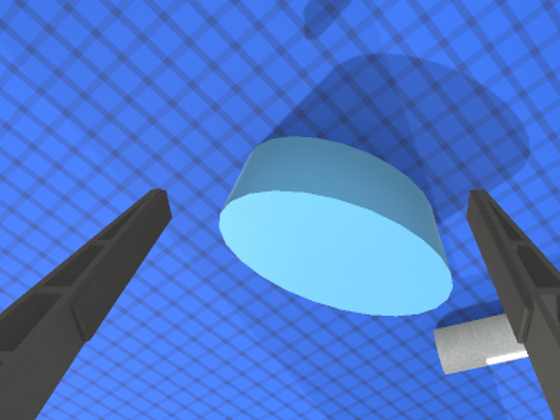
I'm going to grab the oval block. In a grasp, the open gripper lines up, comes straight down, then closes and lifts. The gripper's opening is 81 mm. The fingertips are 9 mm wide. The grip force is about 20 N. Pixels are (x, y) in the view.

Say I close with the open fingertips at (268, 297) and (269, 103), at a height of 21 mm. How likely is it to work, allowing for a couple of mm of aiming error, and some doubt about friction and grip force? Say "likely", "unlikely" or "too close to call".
too close to call
